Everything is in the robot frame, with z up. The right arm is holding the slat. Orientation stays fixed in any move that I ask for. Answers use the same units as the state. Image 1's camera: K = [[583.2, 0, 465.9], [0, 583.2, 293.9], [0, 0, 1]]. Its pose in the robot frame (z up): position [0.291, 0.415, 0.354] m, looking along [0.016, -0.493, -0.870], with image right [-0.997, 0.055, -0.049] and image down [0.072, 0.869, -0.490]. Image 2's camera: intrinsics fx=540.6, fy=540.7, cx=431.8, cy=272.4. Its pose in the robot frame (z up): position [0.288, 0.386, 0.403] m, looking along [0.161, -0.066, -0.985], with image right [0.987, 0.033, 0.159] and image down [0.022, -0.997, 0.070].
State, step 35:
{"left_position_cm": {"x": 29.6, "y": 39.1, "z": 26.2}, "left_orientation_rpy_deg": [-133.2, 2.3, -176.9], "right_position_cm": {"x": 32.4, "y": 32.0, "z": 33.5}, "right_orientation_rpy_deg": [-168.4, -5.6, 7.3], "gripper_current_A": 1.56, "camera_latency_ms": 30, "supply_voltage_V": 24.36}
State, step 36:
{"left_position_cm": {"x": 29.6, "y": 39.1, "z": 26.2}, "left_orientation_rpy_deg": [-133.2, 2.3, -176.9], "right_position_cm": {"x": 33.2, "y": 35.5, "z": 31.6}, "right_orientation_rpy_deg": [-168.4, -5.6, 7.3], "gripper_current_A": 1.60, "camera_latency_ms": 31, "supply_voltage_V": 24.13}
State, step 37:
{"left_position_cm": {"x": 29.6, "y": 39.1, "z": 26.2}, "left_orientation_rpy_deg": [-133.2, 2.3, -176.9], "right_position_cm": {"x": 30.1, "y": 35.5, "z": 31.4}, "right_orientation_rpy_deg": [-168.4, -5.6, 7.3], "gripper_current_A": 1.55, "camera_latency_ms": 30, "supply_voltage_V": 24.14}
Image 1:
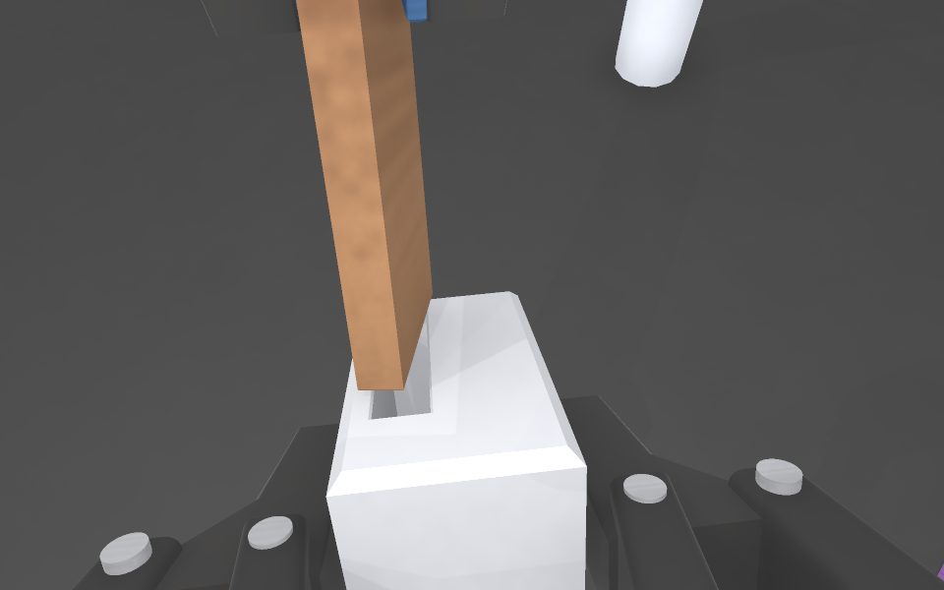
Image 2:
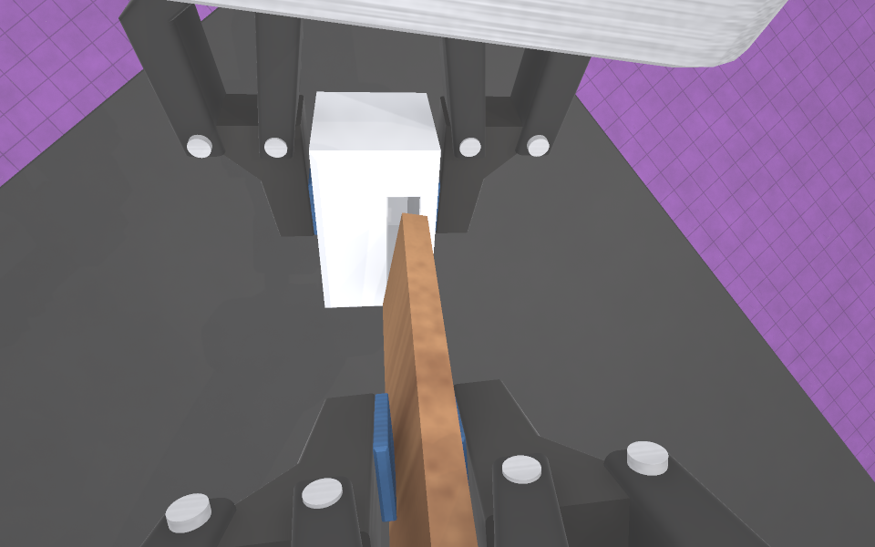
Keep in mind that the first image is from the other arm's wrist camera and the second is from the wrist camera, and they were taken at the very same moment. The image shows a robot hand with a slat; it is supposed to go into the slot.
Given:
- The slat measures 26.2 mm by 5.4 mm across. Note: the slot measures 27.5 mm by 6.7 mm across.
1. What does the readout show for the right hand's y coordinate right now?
35.5 cm
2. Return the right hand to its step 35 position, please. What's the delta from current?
{"x": 2.3, "y": -3.5, "z": 2.1}
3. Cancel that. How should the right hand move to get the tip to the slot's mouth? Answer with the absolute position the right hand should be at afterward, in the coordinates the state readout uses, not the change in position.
{"x": 30.1, "y": 35.8, "z": 31.4}
